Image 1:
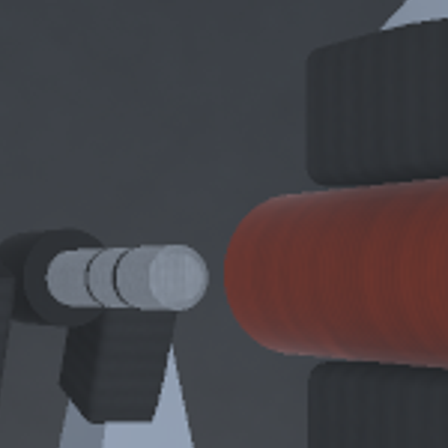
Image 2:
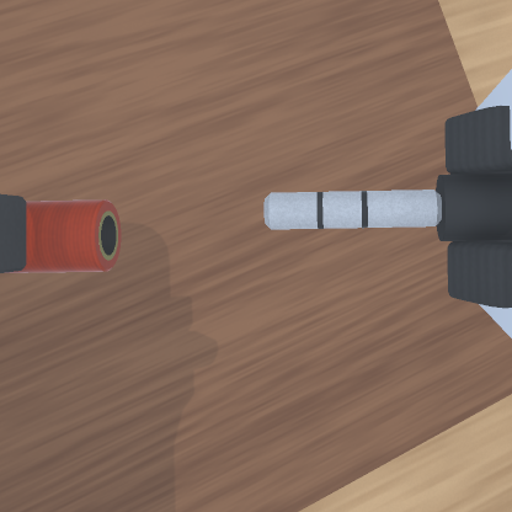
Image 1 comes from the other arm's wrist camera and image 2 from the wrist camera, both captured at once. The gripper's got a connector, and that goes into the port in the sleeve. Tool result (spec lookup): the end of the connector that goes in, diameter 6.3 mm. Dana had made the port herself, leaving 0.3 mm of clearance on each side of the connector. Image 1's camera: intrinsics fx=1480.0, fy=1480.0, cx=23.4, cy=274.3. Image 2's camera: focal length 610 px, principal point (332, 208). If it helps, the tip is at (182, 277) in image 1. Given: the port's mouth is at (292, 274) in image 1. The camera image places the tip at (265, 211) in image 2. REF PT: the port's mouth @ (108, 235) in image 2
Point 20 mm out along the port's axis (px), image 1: (181, 275)
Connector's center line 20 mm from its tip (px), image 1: (102, 277)
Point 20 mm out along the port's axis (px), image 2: (223, 233)
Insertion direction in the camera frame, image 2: [-1.00, 0.02, 0.02]
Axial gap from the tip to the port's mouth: 27 mm
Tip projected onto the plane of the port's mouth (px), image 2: (108, 214)
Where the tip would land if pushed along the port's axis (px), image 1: (333, 277)
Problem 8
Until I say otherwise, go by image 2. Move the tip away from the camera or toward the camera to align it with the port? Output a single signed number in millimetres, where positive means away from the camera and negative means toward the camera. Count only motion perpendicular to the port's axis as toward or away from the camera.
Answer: 0
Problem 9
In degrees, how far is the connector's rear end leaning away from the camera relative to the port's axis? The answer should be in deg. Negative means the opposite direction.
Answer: 0
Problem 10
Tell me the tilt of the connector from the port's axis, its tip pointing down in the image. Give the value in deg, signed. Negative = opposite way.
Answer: 0
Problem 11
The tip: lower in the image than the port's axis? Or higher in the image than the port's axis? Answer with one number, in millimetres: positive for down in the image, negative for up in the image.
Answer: -4
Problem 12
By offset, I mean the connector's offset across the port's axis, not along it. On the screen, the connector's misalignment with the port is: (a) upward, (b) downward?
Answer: (a) upward
